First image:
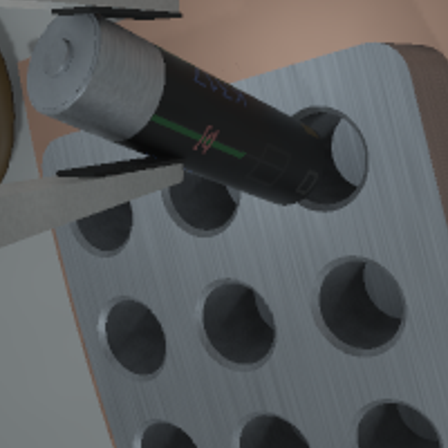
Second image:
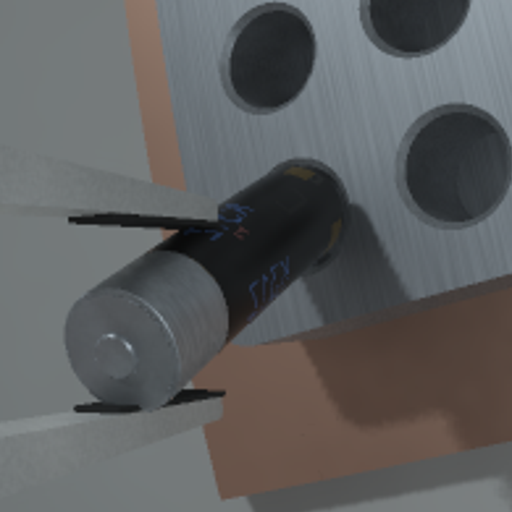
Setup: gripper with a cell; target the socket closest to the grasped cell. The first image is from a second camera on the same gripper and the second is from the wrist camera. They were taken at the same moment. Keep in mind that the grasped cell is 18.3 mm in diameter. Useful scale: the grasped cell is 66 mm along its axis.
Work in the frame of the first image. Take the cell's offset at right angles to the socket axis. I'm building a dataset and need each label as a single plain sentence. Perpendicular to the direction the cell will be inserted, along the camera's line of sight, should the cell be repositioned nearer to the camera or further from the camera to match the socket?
It should be repositioned nearer to the camera.
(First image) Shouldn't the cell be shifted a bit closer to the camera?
Yes
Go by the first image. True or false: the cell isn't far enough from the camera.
False
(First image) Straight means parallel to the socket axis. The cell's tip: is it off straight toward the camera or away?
Toward, by 3°.
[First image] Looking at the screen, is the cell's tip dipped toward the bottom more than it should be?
Yes
